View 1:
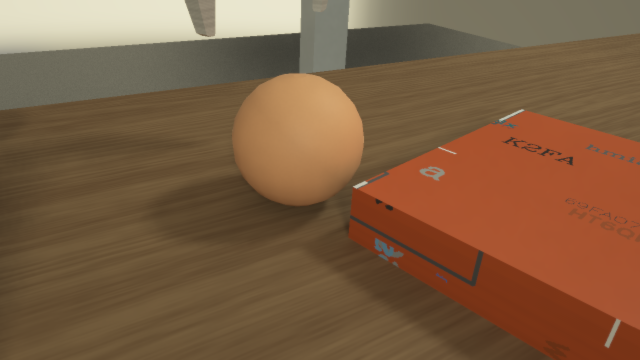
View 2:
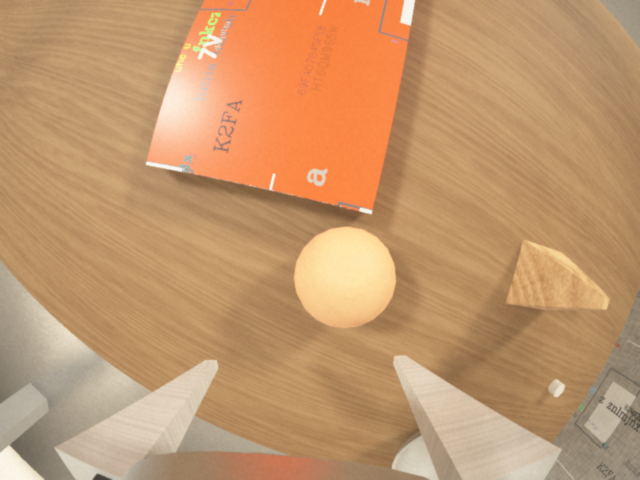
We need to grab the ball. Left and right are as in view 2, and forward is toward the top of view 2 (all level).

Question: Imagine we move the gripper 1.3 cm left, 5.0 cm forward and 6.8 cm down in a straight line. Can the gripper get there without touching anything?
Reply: No
